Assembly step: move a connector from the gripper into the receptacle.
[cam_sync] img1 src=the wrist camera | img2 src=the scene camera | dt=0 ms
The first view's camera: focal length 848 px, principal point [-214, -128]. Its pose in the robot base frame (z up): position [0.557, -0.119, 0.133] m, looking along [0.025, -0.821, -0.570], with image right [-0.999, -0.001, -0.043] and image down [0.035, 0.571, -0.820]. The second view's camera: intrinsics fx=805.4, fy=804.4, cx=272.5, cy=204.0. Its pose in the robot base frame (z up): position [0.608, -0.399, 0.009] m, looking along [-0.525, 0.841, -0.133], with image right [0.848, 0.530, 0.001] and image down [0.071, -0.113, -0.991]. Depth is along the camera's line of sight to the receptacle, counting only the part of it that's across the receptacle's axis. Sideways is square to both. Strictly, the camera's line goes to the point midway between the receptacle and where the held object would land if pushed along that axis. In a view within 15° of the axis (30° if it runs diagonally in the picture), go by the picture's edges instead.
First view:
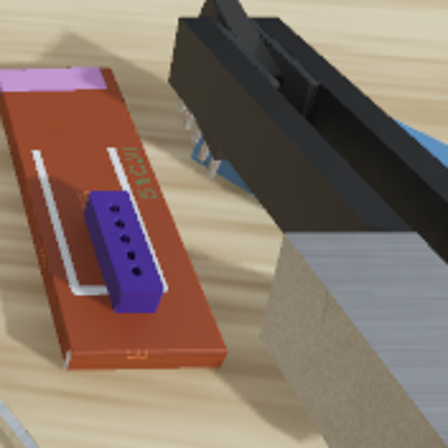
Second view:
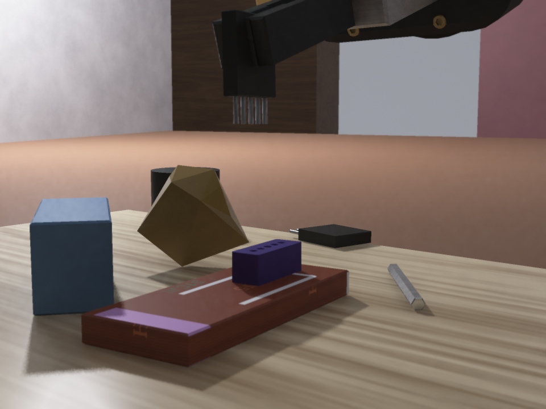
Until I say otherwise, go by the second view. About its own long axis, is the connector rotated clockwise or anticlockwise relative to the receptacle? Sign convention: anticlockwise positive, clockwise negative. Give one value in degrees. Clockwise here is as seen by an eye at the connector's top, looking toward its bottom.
0
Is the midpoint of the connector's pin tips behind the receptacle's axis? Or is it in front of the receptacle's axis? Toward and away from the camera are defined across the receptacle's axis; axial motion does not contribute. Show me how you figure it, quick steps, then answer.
The second view: bottom at [251, 124], receptacle at [267, 246]
The first view: bottom at [193, 141], receptacle at [125, 238]
Let g be the gap along the axis, d the offset away from the second view's camera, and s the offset to the right in the second view
s ≈ -4.5 mm
In the second view it looks 32.9 mm out along the axis: 0.98 g + 0.18 d = 32.9
In the first view it looks 5.8 mm across the axis (right is positive): 0.91 d - 0.42 s = 5.8
Solving: g = 32.8 mm, d = 4.3 mm
Final answer: Behind
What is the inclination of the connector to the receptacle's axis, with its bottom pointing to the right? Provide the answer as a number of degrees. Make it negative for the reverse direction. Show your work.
Bottom at [251, 124]
20 mm back along its center line: [249, 48]
If it were straight, that would be at [250, 48]
The difference has a component of 1.4 px to the left
At about 3.76 px/mm, that's 1.4 / 3.76 = 0.4 mm
Its top leans asin(0.4 / 20) = 1° that way, so its bottom points to the right
Final answer: +1
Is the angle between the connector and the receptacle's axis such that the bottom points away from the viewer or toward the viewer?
Toward
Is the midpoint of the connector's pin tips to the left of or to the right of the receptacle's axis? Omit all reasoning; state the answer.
Left
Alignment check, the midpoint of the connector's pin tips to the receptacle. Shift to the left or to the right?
Right
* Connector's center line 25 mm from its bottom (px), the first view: [237, 48]
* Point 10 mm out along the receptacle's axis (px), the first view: [134, 209]
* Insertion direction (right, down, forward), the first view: [0.04, 0.82, 0.57]
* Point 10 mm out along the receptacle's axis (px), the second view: [267, 209]
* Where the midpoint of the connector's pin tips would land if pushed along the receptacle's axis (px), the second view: [251, 243]
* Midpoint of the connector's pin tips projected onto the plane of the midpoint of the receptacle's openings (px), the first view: [157, 243]
